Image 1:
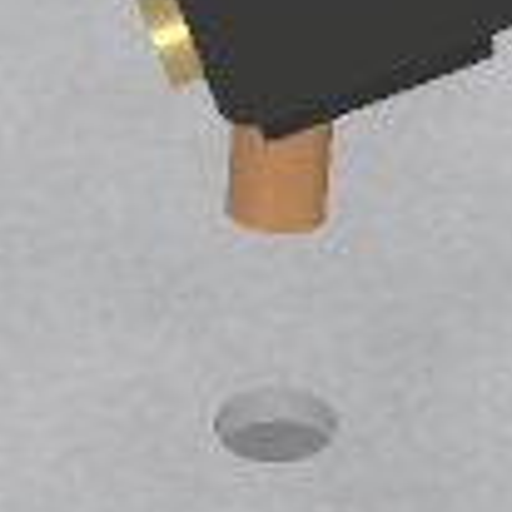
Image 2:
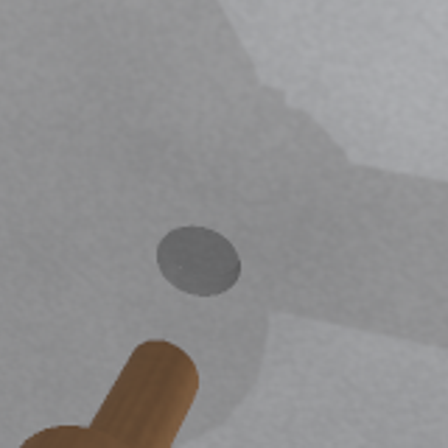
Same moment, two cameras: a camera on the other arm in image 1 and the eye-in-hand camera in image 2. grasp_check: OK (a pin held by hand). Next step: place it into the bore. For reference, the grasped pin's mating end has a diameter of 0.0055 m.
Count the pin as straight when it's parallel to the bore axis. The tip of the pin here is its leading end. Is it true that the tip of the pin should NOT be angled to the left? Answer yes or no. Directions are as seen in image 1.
yes
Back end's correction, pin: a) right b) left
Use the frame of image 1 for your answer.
b
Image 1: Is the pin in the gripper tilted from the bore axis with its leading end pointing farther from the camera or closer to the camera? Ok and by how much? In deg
Closer, 11°
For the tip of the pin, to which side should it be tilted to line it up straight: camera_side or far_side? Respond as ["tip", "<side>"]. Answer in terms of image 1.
["tip", "far_side"]
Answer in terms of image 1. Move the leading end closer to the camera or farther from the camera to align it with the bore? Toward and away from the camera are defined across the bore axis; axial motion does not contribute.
Closer
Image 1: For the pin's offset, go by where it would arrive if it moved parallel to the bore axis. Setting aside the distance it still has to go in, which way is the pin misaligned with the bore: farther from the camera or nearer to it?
Farther
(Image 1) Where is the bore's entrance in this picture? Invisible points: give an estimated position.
(275, 424)
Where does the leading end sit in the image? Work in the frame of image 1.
(275, 212)
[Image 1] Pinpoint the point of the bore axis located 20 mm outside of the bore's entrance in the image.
(262, 134)
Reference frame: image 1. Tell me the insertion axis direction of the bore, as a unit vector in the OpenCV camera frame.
[-0.05, 0.66, 0.75]
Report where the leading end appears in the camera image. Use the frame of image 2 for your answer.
(163, 374)
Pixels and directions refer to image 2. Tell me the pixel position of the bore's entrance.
(198, 261)
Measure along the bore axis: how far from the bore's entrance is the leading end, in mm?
14.2 mm
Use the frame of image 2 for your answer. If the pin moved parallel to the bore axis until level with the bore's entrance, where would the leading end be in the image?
(189, 252)
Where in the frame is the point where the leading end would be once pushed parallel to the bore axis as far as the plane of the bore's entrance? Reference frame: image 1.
(284, 414)
